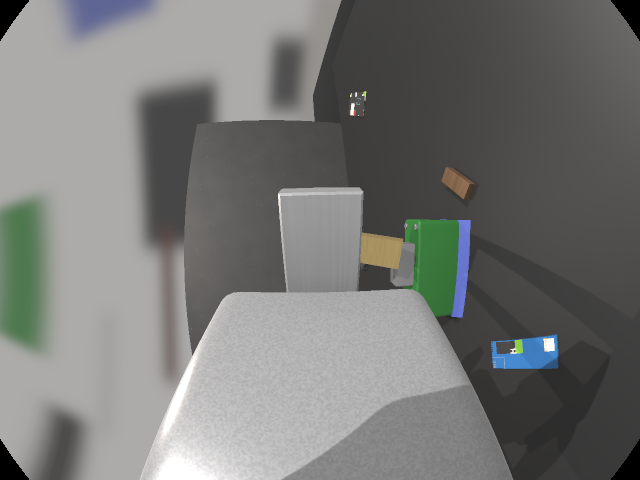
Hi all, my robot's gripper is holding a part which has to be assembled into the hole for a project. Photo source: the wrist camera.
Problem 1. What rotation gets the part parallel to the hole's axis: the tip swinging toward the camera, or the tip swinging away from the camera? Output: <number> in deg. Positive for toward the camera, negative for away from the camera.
-19

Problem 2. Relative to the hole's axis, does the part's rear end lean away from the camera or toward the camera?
away

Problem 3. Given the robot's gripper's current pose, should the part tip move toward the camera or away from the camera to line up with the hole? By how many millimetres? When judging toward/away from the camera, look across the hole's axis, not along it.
Hard to tell from this view: somewhere between 14.0 mm away and 25.0 mm away. A closer look or another angle would help.

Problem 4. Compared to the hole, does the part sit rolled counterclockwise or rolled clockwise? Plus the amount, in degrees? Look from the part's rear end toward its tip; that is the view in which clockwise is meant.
clockwise, 18 degrees
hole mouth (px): [394, 263]
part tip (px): [401, 254]
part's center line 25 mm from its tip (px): [367, 248]
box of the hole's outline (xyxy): [392, 249, 395, 278]
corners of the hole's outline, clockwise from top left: [393, 249], [395, 250], [394, 278], [392, 276]
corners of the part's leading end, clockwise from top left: [403, 238], [403, 241], [398, 269], [398, 265]
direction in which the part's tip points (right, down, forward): [0.93, 0.15, -0.33]
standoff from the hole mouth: 1.5 mm
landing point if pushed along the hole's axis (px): [402, 254]
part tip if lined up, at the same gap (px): [392, 264]
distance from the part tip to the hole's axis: 22.2 mm
